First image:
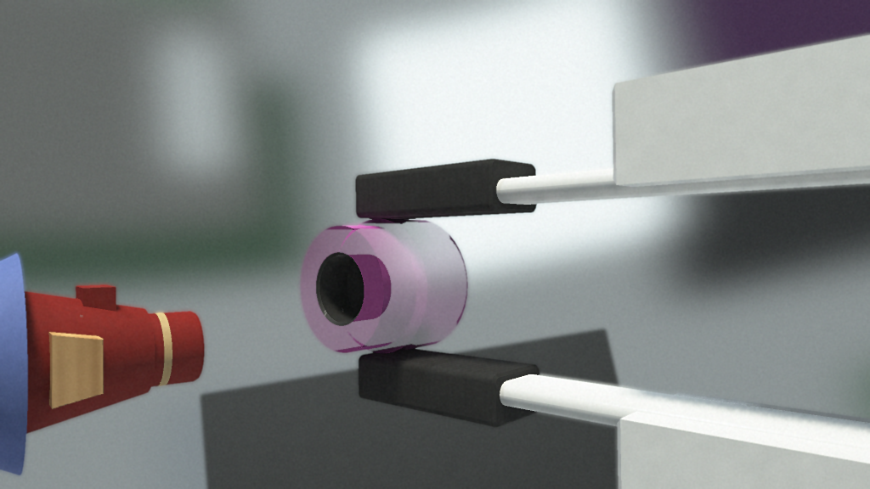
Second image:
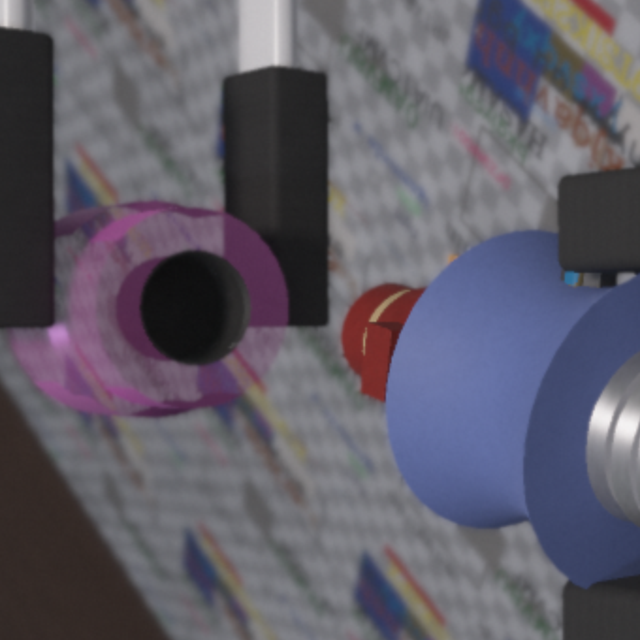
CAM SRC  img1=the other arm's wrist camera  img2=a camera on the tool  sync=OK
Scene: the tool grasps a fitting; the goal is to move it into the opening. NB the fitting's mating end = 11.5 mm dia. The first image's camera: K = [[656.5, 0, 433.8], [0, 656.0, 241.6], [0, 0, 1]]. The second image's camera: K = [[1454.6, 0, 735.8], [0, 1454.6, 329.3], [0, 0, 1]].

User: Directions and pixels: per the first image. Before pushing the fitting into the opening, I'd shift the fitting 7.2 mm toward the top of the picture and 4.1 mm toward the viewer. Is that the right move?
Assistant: Not yet. Swing the fitting's tail end 2° toward the bottom of the picture and 12° toward the viewer, pivoting on its tip. Then make that move, and slide it straight in.
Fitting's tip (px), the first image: (194, 345)
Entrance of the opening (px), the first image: (339, 289)
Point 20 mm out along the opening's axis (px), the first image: (248, 296)
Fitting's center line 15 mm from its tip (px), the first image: (92, 355)
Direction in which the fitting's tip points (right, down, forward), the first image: [0.80, 0.00, 0.59]
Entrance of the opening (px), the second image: (196, 307)
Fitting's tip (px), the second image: (383, 331)
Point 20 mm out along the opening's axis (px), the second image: (283, 304)
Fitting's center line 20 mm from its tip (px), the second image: (491, 371)
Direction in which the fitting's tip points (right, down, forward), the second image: [-0.72, -0.20, 0.67]
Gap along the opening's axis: 28.2 mm
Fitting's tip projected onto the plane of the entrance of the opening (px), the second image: (255, 333)
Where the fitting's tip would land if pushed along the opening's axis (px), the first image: (329, 327)

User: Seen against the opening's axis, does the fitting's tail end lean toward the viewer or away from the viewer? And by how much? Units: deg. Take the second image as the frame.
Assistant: 1° toward
